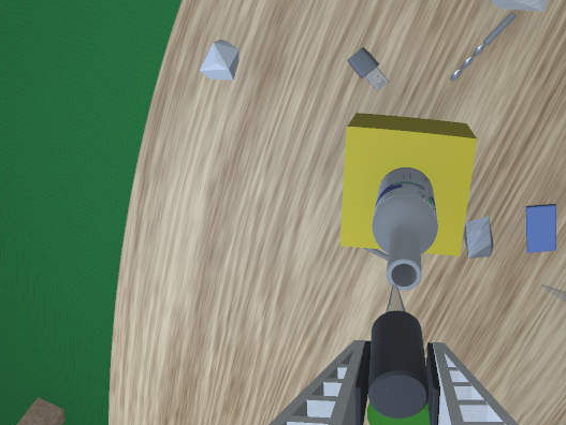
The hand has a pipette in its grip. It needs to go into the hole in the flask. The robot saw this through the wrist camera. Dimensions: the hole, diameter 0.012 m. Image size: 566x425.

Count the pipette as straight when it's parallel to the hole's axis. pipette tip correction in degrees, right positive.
2
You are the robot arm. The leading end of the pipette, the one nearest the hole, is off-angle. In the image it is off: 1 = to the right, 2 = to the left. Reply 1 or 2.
2
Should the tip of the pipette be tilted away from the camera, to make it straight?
No
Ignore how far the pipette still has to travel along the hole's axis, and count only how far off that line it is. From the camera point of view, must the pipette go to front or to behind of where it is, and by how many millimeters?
To front, 1.7 mm
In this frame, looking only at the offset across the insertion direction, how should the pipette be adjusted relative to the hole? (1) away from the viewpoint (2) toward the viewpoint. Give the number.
2
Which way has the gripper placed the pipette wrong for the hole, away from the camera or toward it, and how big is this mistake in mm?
Away from the camera, 1.7 mm.
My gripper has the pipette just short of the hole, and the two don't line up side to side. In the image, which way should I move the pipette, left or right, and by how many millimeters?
Right, 4.0 mm
